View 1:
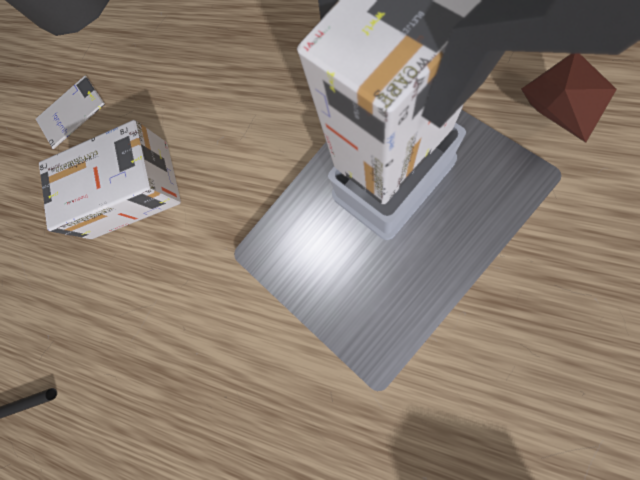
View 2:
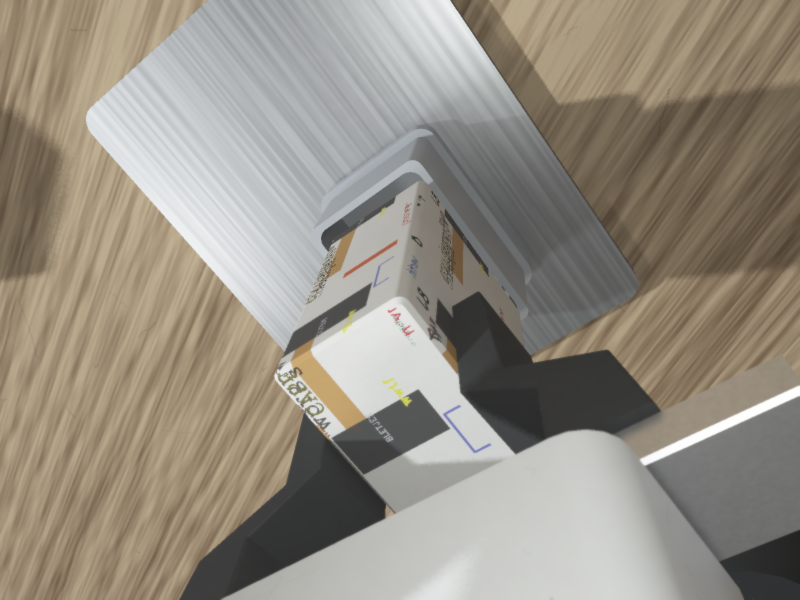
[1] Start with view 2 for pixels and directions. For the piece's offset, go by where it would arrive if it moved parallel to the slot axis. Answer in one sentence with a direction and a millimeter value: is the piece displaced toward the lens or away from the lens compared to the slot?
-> It is displaced 1 mm toward the lens.
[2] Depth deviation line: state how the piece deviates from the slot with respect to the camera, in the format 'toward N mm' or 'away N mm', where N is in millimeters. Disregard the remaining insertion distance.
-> toward 1 mm
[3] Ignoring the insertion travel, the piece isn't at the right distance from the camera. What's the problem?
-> It's too close to the camera.
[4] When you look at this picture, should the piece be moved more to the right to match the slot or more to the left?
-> left
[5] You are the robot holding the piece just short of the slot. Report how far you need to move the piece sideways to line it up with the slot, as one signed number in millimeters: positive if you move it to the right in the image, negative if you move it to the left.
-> -2 mm
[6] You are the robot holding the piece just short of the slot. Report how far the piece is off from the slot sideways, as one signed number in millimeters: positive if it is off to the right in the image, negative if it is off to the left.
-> +2 mm
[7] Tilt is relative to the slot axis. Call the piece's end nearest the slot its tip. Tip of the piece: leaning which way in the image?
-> Left
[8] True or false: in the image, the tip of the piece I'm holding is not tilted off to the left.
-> False
